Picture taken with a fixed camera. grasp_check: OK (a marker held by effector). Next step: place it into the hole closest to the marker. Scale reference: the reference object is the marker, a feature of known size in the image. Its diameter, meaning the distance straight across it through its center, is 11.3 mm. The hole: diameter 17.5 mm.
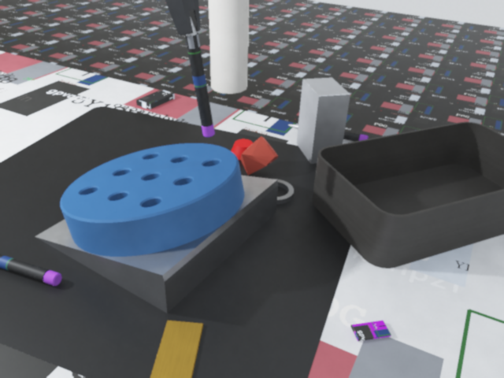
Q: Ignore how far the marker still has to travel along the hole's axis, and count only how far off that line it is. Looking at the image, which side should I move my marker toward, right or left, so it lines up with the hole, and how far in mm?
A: Left, 3.5 mm
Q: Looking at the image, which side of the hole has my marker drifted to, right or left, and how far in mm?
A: Right, 3.5 mm
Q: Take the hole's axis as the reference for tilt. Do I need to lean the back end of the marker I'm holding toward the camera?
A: No.
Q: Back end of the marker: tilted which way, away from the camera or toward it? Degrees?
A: Toward the camera, 8°
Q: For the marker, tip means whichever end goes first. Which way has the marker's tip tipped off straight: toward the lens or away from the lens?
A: Away from the lens, by 8°.
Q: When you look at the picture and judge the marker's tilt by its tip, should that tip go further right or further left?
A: The tip should go further right.
